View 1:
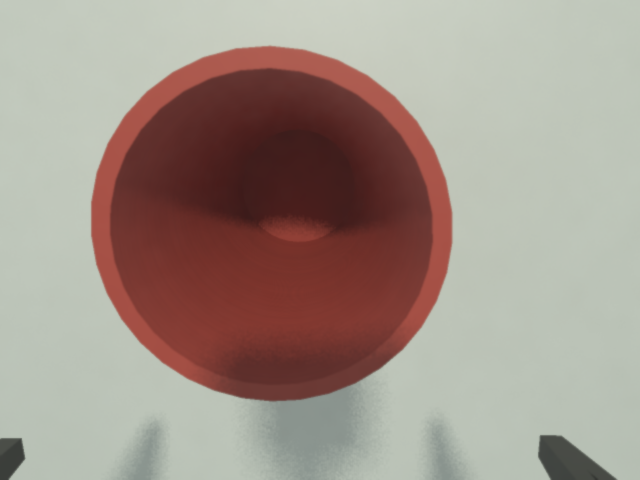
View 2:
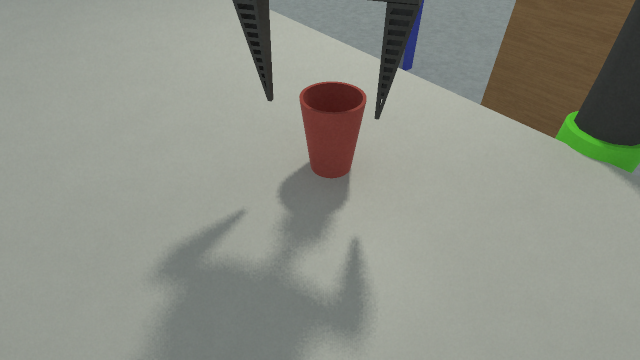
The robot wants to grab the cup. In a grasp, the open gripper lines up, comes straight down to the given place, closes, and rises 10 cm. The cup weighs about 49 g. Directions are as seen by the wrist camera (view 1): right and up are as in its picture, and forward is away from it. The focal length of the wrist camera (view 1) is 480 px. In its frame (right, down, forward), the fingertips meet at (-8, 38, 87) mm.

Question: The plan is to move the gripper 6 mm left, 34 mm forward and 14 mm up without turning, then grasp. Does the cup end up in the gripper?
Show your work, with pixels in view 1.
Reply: Open fingertips: (80, 335) and (452, 332)
Their height above the table: 56 mm
Way in: clear.
The fingers overlap it by 28 mm from their tips.
They meet a corner or a slope.
That's too steep for friction to hold.
Answer: No.

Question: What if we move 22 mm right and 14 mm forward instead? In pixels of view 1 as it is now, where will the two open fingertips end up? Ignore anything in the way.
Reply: (167, 419) and (612, 416)

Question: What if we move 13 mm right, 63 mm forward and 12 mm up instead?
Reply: (186, 324) and (486, 321)
